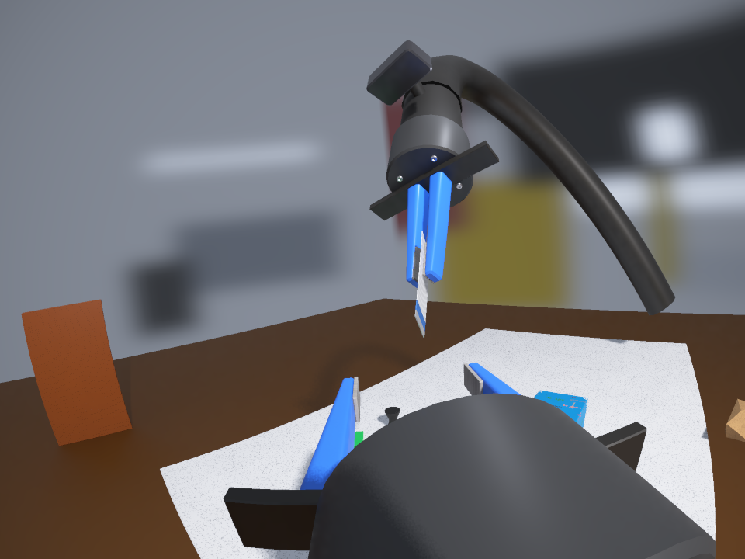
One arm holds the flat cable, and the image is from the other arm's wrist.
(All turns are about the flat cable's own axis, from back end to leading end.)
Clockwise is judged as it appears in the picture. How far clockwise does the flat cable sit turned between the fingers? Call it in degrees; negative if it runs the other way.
28
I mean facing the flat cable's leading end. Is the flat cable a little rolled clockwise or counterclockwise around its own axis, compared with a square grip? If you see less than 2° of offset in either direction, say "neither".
Clockwise
